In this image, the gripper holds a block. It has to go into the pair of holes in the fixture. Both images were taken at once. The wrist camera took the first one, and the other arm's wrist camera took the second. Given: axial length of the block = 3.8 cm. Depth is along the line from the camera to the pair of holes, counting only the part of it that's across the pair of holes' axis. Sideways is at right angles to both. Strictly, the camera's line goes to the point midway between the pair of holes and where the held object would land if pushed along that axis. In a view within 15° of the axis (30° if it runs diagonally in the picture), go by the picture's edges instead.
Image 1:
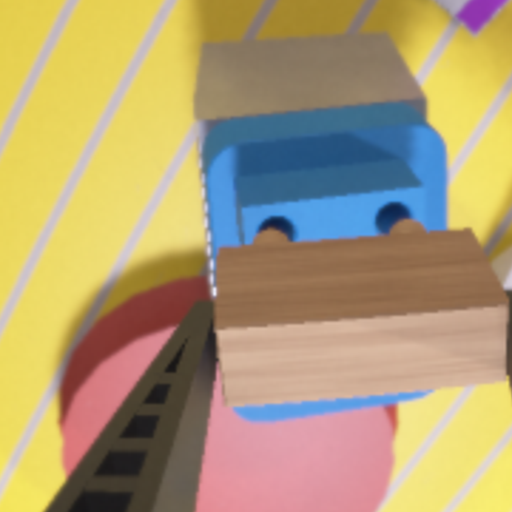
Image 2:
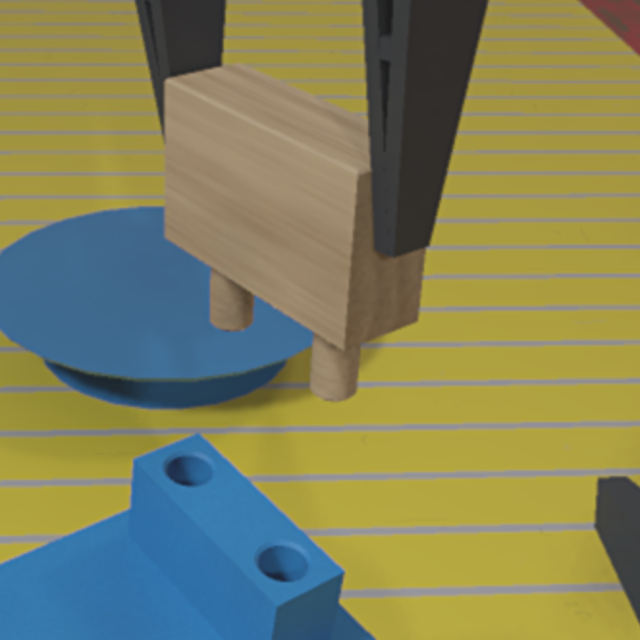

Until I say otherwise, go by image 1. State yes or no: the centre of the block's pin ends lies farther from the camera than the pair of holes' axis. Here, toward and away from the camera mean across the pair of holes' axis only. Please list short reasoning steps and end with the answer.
Image 1: leading end at (339, 240), pair of holes at (336, 226)
Image 2: leading end at (280, 355), pair of holes at (234, 512)
Let g be the gap along the axis, d the offset away from image 1's camera, and s the offset to the right in image 1
s ≈ -0.6 mm
In image 1 it looks 2.4 mm out along the axis: 0.45 g + 0.89 d = 2.4
In image 2 it looks 23.8 mm out along the axis: 0.74 g - 0.61 d - 0.3 s = 23.8
Solving: g = 24.1 mm, d = -9.5 mm
Answer: no

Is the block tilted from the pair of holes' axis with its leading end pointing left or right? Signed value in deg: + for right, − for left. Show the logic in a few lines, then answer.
Leading end at (339, 240)
30 mm back along its center line: (359, 327)
If it were straight, that would be at (381, 324)
The difference has a component of 21.3 px left
At about 6.81 px/mm, that's 21.3 / 6.81 = 3.1 mm
Its tail end leans asin(3.1 / 30) = 6° that way, so its leading end points right
Answer: +6

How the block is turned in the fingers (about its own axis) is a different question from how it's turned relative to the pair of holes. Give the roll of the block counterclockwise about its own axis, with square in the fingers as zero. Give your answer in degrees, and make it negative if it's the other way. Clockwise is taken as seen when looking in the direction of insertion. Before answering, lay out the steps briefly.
Across its leading end, its midline runs from (251, 246) to (425, 233)
Square in the fingers, that would run from (251, 247) to (425, 233)
So it's rolled about 0°
Answer: 0

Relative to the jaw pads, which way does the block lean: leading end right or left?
left

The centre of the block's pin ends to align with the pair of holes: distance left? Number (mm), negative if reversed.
-0.6
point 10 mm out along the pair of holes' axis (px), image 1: (346, 247)
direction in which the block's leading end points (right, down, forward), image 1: [-0.11, -0.35, 0.93]
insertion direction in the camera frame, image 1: [-0.22, -0.33, 0.92]
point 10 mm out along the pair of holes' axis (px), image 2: (241, 463)
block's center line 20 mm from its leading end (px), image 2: (286, 234)
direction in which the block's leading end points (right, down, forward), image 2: [-0.03, 0.88, 0.48]
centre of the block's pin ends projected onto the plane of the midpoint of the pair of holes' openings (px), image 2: (262, 478)
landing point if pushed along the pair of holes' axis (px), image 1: (313, 189)
